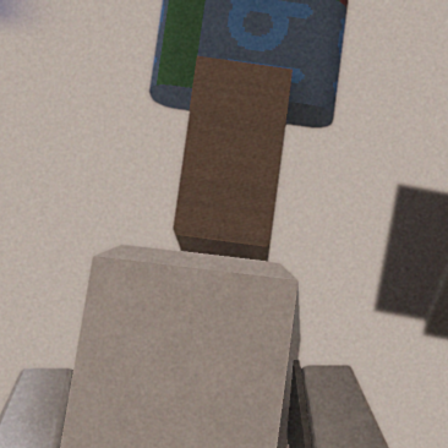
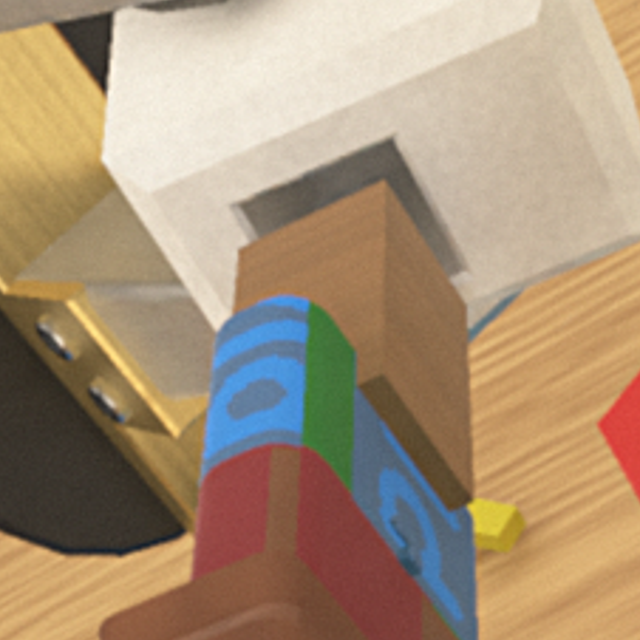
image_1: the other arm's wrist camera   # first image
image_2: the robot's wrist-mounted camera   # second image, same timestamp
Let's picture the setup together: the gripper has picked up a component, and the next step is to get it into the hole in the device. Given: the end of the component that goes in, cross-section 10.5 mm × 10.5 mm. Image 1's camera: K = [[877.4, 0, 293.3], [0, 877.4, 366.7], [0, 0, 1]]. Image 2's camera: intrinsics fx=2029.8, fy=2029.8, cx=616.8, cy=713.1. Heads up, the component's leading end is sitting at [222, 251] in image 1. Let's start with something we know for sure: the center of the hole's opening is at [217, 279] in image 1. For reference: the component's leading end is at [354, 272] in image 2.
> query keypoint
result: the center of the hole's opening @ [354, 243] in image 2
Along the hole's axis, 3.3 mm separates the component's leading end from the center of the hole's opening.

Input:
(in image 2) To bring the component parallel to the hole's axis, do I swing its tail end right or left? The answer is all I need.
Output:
right
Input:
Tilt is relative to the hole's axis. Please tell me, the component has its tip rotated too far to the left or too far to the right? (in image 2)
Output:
Too far to the right.
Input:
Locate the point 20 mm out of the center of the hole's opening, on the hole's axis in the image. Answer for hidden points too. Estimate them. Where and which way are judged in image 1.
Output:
[241, 113]
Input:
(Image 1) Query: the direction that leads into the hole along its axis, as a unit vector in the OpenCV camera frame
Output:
[-0.13, 0.98, -0.16]
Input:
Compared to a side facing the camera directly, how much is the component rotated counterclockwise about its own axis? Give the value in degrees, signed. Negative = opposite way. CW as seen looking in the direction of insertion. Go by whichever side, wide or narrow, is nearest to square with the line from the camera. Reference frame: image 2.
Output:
32
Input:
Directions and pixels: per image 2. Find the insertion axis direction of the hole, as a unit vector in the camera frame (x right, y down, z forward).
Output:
[-0.13, -0.71, 0.70]
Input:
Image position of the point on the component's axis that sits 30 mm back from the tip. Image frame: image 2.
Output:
[346, 595]
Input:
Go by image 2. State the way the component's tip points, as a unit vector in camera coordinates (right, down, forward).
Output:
[-0.07, -0.73, 0.68]
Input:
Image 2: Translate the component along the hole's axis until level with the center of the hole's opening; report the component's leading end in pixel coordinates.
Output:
[352, 245]
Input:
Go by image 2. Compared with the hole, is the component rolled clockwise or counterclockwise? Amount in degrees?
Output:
counterclockwise, 4°
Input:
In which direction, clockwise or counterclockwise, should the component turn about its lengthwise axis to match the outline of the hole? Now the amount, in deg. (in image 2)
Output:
clockwise, 4°
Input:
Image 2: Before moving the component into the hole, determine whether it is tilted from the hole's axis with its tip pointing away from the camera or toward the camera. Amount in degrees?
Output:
toward, 1°
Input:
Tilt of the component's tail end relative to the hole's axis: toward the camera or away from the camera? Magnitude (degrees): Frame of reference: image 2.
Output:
away, 1°
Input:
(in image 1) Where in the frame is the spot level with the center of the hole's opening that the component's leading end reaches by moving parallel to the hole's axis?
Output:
[218, 278]
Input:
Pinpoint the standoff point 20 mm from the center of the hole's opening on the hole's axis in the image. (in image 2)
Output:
[368, 431]
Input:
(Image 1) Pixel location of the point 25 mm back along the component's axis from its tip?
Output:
[251, 40]
